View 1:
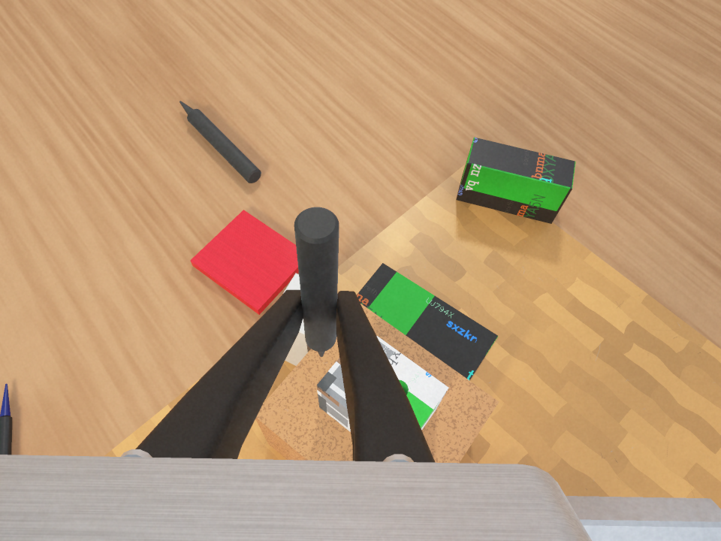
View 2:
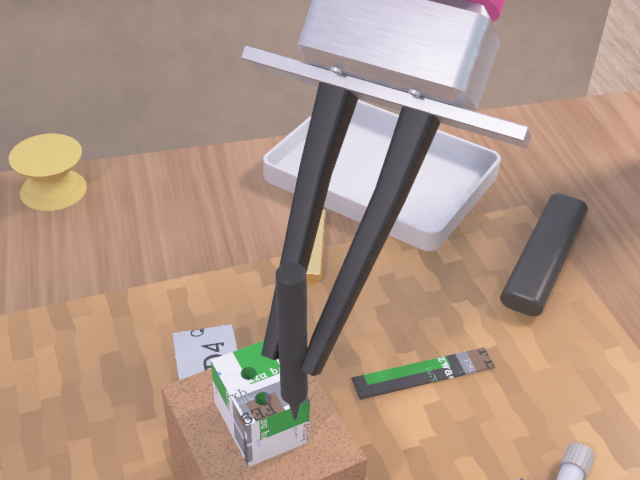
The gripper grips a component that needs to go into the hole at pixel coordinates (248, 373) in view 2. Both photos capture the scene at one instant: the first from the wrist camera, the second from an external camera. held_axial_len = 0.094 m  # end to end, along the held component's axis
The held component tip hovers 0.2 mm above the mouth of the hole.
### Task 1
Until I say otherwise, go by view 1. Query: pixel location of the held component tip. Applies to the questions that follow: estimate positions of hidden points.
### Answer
x=321, y=355
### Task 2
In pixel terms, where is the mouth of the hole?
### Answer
x=398, y=389
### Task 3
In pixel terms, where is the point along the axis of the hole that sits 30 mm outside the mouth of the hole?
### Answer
x=406, y=363
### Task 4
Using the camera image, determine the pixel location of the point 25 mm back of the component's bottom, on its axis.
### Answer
x=320, y=330
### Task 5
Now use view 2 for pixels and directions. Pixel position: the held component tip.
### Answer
x=294, y=418
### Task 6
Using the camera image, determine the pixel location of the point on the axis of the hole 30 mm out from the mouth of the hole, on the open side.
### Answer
x=246, y=331
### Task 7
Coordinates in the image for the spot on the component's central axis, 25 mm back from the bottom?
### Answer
x=294, y=384
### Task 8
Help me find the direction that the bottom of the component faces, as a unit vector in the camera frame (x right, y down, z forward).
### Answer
[0.00, 0.73, 0.68]
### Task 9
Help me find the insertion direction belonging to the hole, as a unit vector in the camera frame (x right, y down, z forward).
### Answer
[-0.02, 0.74, 0.67]
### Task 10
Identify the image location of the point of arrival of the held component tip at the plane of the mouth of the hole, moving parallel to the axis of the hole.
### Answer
x=294, y=419
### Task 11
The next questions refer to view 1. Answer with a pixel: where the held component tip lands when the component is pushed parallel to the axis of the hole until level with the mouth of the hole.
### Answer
x=321, y=355
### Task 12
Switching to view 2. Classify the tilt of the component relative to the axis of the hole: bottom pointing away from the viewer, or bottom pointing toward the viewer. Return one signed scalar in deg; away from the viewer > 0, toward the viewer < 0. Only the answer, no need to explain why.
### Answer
1
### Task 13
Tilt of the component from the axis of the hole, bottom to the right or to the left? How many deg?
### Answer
1° right
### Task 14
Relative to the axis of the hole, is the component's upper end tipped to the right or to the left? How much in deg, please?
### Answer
1° left
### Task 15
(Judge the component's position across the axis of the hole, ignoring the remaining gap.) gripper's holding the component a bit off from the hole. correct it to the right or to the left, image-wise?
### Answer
to the left
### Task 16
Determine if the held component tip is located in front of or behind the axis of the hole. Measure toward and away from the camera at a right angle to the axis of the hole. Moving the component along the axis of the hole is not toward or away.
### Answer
in front
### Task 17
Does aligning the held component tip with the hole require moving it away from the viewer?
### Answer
yes
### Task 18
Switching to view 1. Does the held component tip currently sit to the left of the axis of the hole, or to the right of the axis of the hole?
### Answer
left
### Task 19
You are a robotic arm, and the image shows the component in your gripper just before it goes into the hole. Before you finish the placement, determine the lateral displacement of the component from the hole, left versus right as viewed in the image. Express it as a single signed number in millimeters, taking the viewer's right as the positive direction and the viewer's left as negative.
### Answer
-32.7 mm
